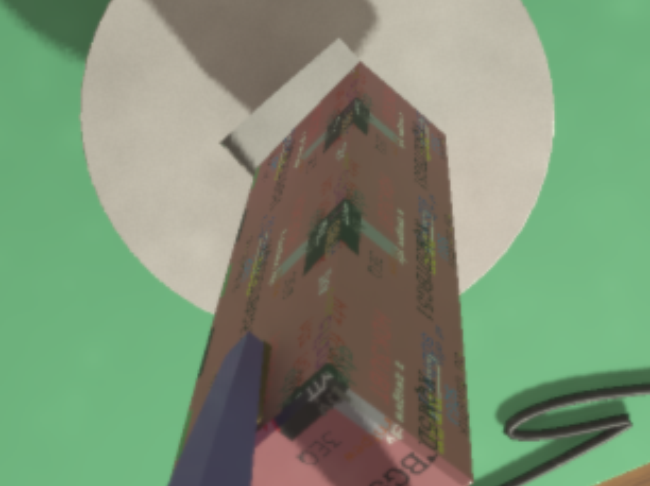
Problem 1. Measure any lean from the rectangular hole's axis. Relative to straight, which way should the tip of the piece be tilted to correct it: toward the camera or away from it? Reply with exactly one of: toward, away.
away
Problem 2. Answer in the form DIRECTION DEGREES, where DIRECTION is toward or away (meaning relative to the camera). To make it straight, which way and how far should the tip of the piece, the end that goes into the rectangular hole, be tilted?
away 6
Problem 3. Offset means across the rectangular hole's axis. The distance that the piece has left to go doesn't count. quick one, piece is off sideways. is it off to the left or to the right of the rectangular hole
to the right
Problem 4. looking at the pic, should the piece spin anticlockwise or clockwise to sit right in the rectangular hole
clockwise
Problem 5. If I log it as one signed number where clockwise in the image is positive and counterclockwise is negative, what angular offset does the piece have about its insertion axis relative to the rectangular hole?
-6°
